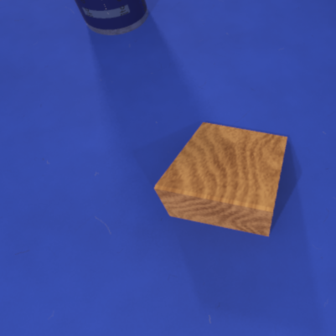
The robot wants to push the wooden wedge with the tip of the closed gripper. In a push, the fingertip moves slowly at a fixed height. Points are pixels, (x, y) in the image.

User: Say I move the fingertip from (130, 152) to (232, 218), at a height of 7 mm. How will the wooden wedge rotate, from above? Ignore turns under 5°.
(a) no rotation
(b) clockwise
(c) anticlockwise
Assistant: c

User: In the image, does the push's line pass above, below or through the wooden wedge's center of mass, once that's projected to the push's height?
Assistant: Below it

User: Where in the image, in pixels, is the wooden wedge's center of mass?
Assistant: (227, 178)

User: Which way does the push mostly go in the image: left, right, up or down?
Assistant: right
